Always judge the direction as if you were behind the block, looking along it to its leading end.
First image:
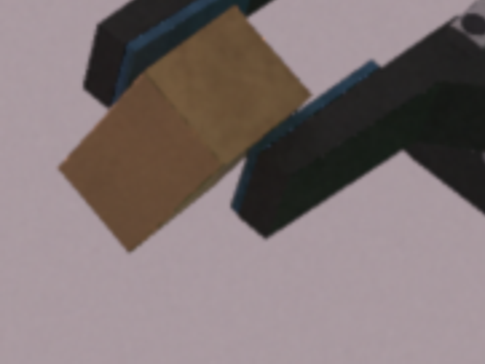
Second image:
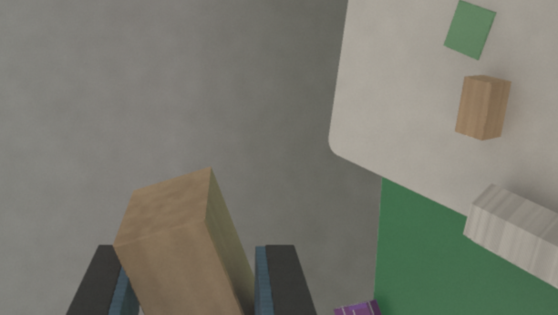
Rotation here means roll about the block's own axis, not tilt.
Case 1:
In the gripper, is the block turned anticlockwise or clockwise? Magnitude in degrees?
20° anticlockwise
